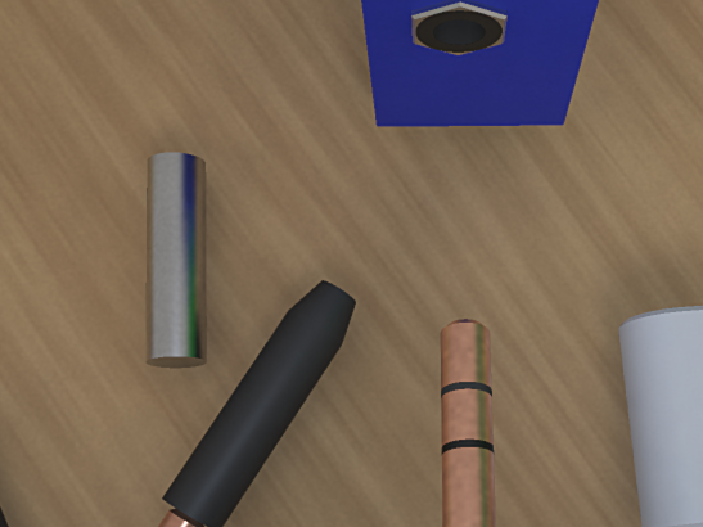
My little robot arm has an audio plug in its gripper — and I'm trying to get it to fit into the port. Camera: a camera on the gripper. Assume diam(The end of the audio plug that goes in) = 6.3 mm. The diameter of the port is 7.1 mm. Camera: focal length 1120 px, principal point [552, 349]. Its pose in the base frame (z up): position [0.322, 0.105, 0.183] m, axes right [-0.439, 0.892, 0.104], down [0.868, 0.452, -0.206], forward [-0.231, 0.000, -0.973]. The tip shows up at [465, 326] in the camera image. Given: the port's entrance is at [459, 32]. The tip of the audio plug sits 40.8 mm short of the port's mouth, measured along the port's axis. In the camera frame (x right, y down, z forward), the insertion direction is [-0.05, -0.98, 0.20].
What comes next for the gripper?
Swing the audio plug's tail end 13° to the far side, pivoting on its tip. Move the audio plug 0.8 mm right. Then guide it straight in.
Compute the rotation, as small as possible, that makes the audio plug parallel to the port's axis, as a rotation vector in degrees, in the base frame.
[-6, 11, 1]
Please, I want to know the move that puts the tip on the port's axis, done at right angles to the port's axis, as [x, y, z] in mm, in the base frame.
[-0.4, 0.7, 0.5]
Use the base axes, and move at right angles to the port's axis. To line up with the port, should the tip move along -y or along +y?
+y
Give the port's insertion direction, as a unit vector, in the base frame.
[-0.87, -0.49, 0.00]
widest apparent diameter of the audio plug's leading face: 34 px
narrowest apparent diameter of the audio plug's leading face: 15 px
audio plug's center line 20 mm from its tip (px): [468, 475]
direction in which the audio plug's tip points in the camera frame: [-0.05, -0.91, 0.41]
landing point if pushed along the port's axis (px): [453, 33]
